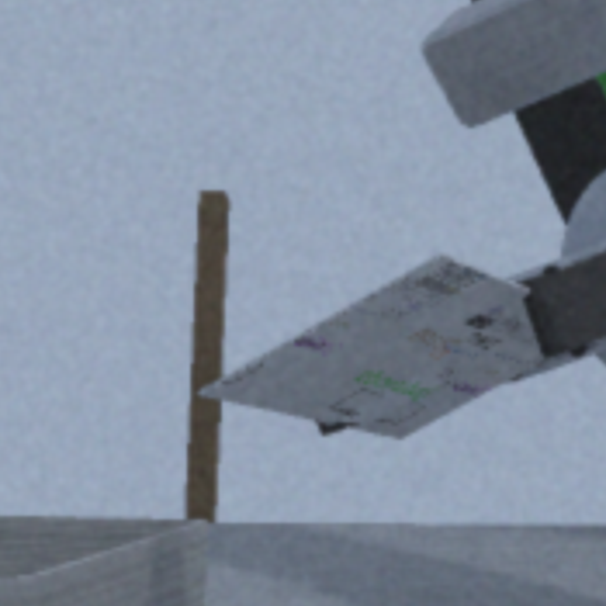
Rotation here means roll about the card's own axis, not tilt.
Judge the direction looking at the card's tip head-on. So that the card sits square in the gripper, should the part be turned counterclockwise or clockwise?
clockwise
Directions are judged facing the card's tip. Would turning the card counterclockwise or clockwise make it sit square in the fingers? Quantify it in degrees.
clockwise, 12°
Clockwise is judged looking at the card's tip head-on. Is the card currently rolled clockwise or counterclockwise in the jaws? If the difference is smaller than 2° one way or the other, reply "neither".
counterclockwise
